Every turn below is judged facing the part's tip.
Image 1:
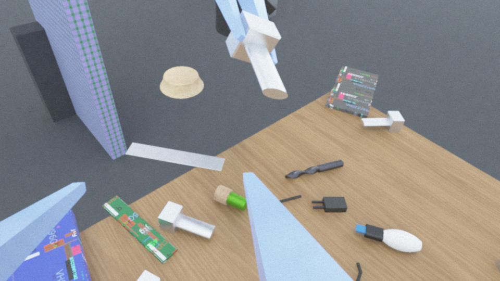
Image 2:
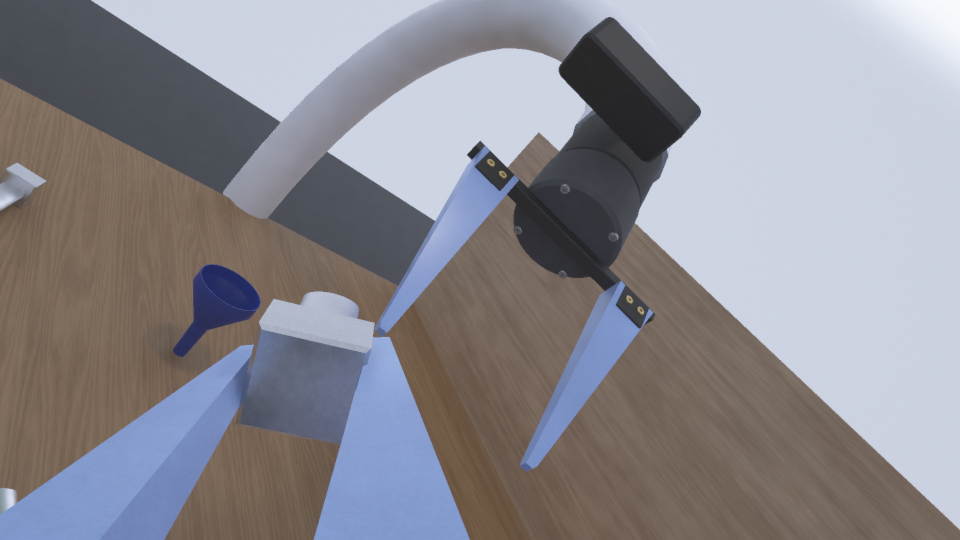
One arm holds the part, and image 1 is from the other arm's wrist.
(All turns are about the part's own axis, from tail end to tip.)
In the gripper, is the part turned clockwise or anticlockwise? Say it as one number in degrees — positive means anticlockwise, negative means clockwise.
18
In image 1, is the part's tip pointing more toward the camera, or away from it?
toward
